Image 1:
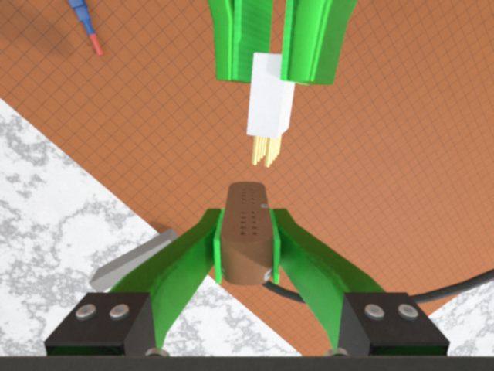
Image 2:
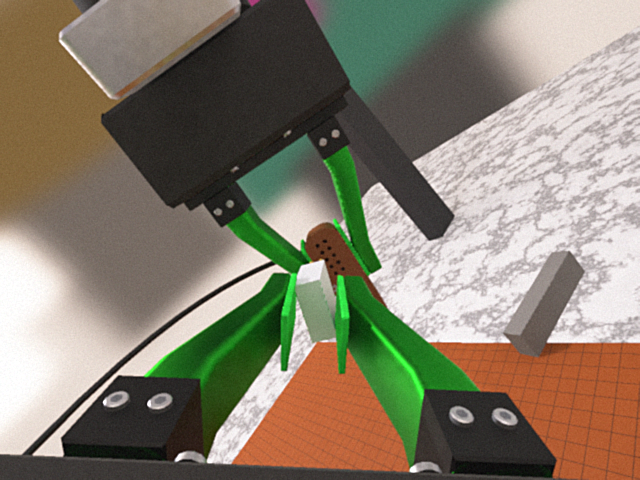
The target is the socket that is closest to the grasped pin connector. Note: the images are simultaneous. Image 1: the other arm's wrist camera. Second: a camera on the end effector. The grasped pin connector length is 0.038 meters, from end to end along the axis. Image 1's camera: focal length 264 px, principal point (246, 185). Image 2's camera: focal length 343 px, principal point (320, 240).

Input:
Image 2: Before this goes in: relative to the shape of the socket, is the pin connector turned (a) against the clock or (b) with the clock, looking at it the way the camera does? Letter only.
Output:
b
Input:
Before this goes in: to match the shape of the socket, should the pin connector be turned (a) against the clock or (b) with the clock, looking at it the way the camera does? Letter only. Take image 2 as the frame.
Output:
a
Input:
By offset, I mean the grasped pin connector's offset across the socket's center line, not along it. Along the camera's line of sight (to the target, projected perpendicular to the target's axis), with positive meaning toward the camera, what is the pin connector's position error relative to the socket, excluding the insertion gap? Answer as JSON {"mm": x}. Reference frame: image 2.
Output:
{"mm": -3.0}
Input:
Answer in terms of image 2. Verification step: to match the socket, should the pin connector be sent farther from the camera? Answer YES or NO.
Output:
NO
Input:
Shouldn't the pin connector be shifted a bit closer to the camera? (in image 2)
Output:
Yes
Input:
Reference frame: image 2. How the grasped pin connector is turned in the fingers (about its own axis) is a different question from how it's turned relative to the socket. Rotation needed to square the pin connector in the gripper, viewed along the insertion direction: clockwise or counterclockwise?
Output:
Clockwise
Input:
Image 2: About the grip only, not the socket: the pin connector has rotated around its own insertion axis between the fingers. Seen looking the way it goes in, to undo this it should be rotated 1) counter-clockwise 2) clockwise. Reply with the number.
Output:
2
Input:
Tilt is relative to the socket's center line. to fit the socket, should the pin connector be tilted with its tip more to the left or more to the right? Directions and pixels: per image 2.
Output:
left
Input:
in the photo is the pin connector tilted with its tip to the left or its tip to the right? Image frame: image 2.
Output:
right
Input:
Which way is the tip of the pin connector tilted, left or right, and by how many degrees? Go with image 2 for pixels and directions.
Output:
Right, 5.7 degrees
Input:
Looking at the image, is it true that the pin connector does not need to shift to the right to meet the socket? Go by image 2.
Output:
No
